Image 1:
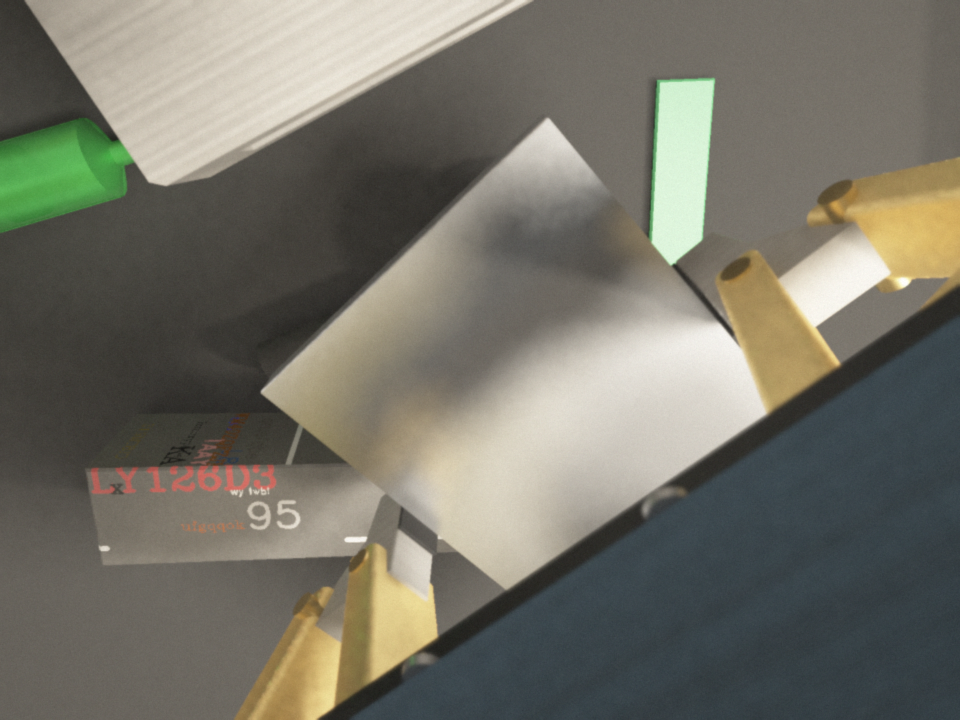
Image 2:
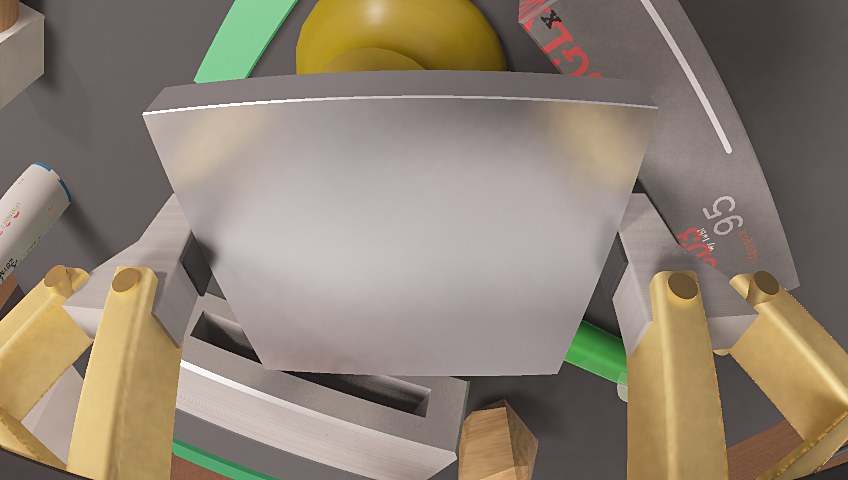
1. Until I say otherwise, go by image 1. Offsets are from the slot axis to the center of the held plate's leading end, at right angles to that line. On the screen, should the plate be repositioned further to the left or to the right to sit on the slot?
It should be repositioned further to the right.

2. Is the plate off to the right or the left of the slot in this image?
The left

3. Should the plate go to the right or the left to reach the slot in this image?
The right

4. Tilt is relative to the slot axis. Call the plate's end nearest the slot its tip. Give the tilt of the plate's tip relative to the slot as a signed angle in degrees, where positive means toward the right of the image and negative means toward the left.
-17°

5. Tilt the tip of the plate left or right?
Right

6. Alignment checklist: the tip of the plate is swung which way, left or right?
left

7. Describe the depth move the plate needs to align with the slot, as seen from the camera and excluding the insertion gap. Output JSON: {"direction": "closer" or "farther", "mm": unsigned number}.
{"direction": "farther", "mm": 3.0}

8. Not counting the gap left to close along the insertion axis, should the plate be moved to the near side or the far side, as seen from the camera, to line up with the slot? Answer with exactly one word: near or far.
far
